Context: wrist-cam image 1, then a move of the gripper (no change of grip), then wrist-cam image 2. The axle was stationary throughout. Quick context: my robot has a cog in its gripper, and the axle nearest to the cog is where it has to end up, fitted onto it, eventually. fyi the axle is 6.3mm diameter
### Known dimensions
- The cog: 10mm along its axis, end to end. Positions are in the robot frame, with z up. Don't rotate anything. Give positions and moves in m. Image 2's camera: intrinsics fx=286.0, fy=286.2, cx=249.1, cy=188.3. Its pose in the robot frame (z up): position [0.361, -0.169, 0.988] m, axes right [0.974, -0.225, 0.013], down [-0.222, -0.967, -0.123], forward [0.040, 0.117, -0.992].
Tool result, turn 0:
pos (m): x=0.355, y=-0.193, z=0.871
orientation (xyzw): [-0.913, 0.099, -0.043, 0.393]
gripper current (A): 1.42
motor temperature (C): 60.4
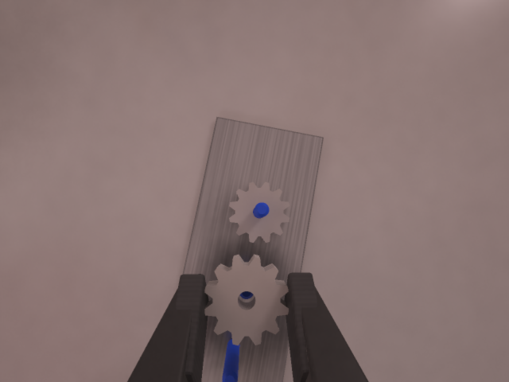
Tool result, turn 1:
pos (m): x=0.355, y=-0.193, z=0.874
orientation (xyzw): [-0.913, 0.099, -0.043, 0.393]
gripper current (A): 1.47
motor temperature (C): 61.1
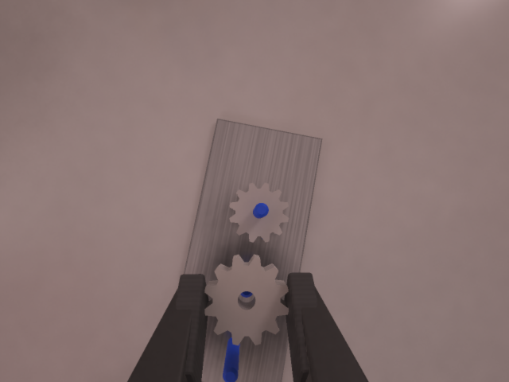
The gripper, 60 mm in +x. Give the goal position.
x=0.415, y=-0.193, z=0.874
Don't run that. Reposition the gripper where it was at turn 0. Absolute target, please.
x=0.355, y=-0.193, z=0.871
